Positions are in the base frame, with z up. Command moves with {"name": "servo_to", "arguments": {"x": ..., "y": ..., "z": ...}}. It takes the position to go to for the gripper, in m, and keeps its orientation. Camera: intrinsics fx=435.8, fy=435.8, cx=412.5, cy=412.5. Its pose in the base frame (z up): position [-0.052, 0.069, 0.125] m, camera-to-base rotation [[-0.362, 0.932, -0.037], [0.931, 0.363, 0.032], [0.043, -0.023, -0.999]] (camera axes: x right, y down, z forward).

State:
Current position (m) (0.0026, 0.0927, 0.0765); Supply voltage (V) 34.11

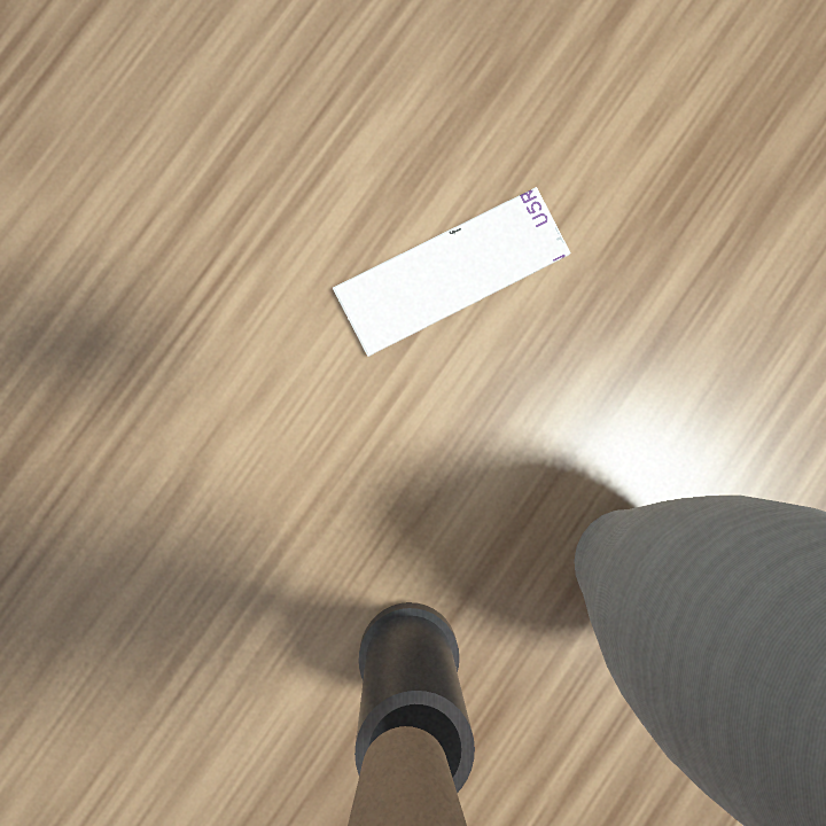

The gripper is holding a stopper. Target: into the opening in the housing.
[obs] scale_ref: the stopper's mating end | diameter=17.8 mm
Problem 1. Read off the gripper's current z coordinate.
0.0765
